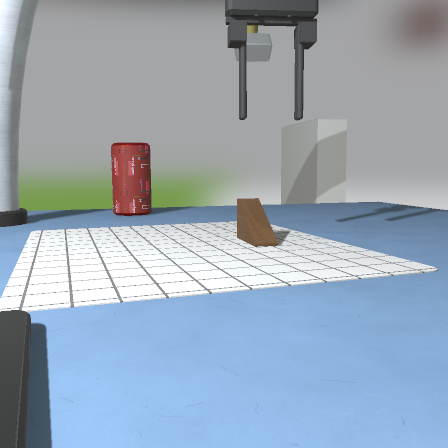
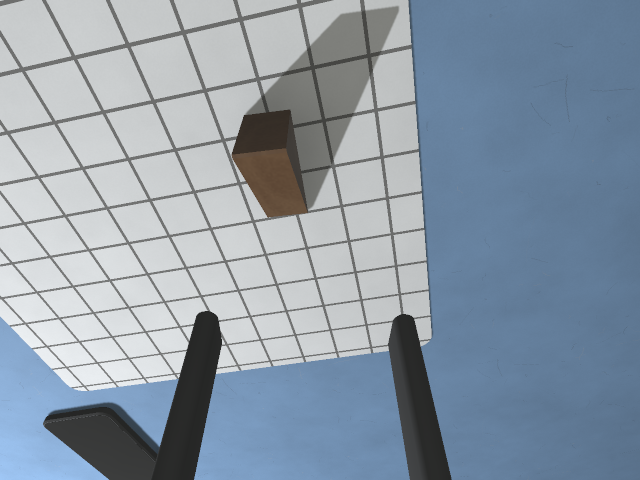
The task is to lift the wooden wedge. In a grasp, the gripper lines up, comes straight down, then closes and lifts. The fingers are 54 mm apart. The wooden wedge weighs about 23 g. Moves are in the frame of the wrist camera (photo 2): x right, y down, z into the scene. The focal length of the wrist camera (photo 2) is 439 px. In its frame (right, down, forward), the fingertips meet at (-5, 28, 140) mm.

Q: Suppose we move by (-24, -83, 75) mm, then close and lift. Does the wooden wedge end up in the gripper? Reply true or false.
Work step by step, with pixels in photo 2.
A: Open fingertips: (206, 126) and (317, 129)
Their height above the table: 20 mm
Way in: clear.
The fingers overlap it by 25 mm from their tips.
Width at the pads: 25 mm
Once gripped, the pads press on it about 5° from head-on.
Weight: about 23 g
Center of mass: (273, 164), 21 mm horizontally from the middle of where it's gripped
The pads can hold that.
Answer: true

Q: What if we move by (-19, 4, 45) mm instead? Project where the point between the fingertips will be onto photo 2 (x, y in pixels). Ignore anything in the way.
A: (264, 317)

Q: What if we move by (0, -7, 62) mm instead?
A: (310, 285)

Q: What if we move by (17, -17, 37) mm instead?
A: (350, 268)

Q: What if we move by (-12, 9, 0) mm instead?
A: (267, 358)
